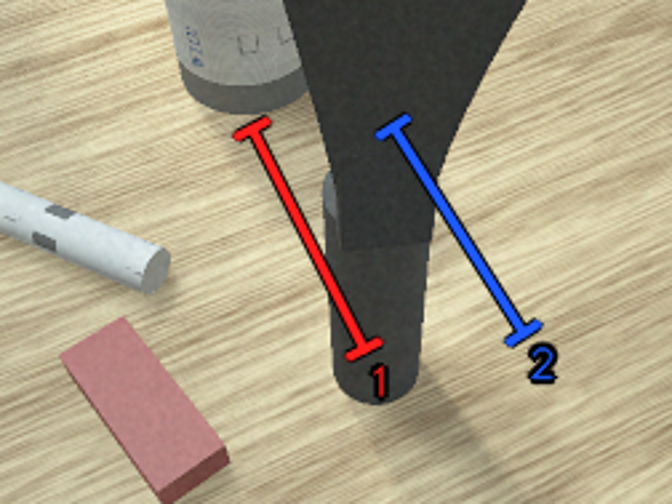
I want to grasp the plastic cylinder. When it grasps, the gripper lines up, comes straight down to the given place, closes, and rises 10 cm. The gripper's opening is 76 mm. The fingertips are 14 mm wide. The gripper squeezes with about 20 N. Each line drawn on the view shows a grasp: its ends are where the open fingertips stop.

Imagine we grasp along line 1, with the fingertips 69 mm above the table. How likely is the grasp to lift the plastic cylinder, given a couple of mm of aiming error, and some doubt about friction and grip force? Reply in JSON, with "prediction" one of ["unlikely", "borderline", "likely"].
{"prediction": "unlikely"}
